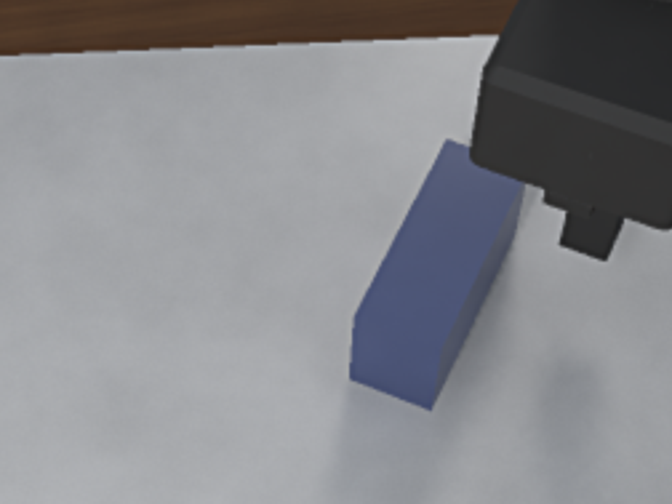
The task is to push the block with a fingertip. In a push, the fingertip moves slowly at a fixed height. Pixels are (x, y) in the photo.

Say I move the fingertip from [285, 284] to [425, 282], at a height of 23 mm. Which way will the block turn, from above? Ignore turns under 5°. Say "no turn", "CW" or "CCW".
CCW
